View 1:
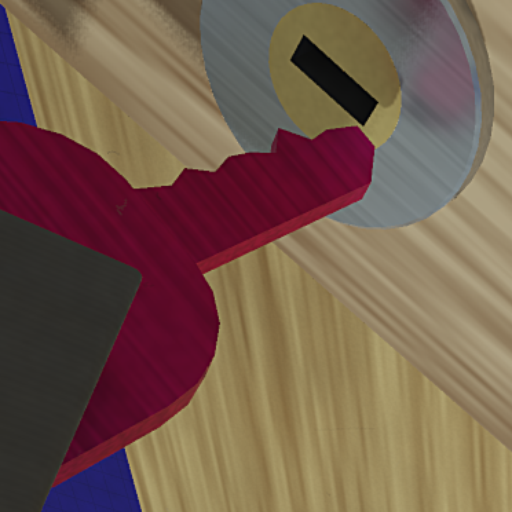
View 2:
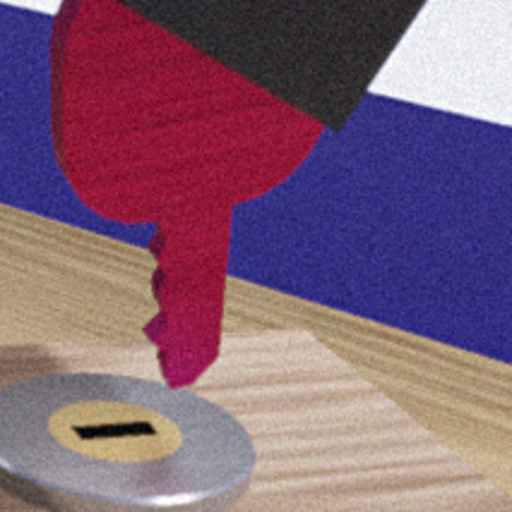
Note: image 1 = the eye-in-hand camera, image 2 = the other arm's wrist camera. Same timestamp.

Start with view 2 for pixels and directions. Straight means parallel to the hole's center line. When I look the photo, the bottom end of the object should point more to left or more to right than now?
left
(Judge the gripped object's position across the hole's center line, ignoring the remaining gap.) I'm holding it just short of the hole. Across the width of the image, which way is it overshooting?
To the right.
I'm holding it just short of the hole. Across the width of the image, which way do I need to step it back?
To the left.
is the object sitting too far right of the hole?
yes
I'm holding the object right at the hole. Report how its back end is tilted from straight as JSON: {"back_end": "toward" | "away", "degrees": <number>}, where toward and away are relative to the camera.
{"back_end": "toward", "degrees": 15}
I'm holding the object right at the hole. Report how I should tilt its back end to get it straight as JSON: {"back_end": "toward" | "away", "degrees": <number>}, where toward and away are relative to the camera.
{"back_end": "away", "degrees": 15}
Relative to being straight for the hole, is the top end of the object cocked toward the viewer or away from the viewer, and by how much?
Toward the viewer, 15°
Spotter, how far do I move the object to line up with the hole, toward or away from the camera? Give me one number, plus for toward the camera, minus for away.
+3.6 mm
